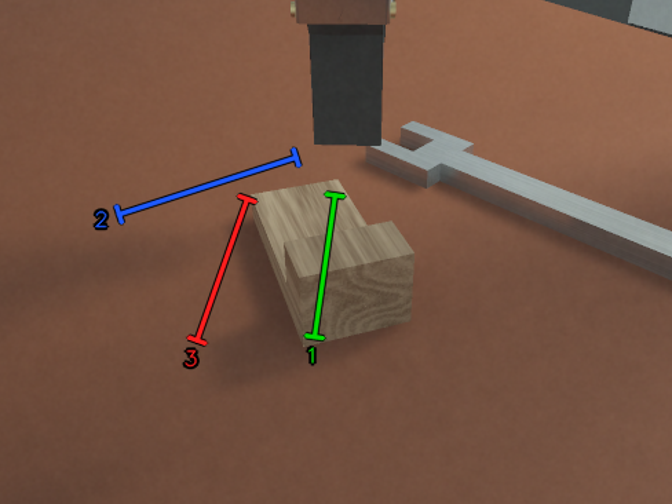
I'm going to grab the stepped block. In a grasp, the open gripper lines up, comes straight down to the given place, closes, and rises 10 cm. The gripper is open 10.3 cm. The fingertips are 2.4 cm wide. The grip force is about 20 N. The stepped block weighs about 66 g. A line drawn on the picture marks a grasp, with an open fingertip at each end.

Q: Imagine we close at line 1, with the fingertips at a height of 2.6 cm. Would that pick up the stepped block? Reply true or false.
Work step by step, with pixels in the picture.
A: Open fingertips: [314, 336] and [335, 195]
Way in: clear.
The fingers overlap it by 1.2 cm from their tips.
Width at the pads: 3.4 cm
Once gripped, the pads press on it head-on.
Weight: about 66 g
Center of mass: [329, 255], 3.2 cm horizontally from the middle of where it's gripped
The pads can hold that.
Answer: true
